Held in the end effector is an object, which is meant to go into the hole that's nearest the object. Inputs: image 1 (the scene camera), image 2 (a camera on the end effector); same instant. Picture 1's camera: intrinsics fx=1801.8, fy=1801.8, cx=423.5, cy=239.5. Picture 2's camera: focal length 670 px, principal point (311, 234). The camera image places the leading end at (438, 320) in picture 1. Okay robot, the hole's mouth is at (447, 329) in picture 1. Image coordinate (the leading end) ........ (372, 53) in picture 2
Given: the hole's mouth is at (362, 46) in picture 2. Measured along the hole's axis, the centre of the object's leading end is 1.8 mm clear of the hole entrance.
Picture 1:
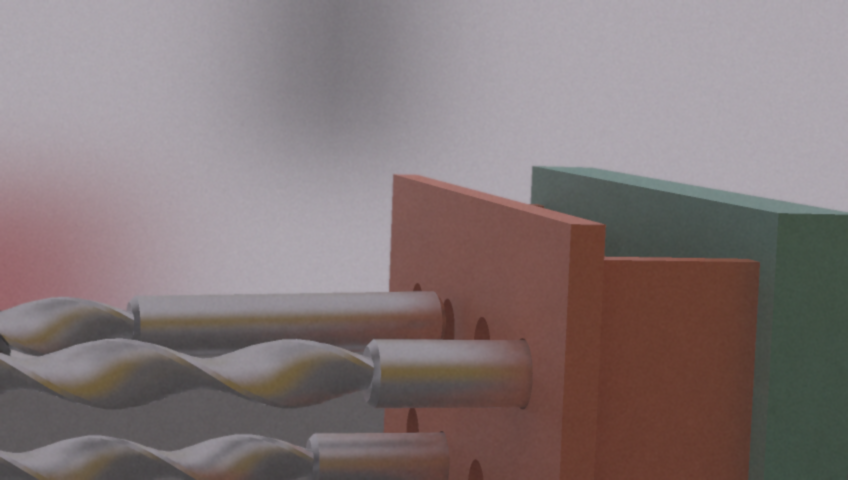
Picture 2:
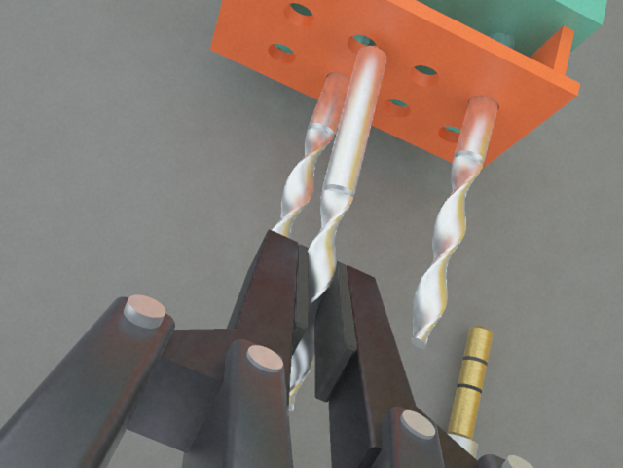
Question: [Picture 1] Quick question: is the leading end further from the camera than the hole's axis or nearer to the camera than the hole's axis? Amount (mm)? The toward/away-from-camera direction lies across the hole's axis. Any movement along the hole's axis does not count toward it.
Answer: nearer, 2.8 mm

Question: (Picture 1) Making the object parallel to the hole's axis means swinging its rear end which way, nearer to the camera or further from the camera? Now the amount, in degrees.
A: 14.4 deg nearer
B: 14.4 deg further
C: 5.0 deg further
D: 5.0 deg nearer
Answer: C

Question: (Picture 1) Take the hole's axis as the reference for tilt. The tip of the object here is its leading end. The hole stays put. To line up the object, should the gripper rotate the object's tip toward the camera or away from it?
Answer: Rotate the tip 5.0° toward the camera.

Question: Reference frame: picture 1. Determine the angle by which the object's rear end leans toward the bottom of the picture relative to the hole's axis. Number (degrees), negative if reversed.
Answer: 1.5
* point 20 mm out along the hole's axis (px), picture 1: (279, 328)
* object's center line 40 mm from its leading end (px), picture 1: (92, 327)
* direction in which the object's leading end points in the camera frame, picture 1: [0.95, -0.01, 0.32]
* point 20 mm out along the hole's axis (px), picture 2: (335, 116)
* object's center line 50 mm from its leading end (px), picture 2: (321, 257)
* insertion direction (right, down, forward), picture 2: [0.32, -0.87, 0.38]
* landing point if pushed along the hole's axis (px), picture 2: (375, 47)
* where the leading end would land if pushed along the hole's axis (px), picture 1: (453, 320)
